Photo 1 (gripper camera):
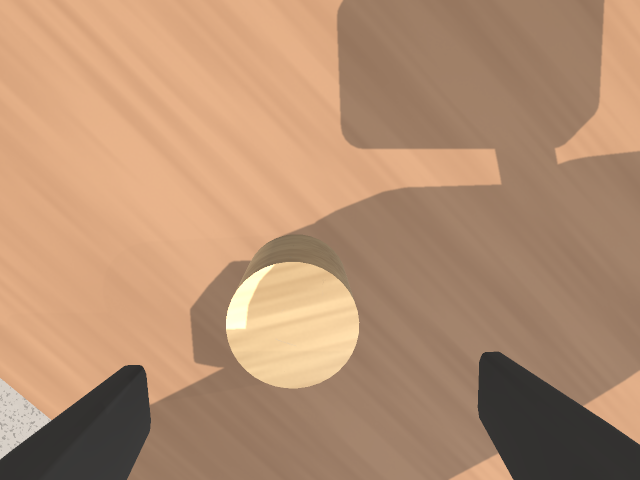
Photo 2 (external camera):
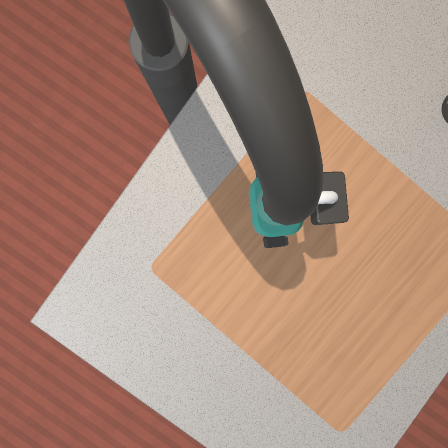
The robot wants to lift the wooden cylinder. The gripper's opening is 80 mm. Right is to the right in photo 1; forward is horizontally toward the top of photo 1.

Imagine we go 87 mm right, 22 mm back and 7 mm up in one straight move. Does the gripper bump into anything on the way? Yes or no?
No
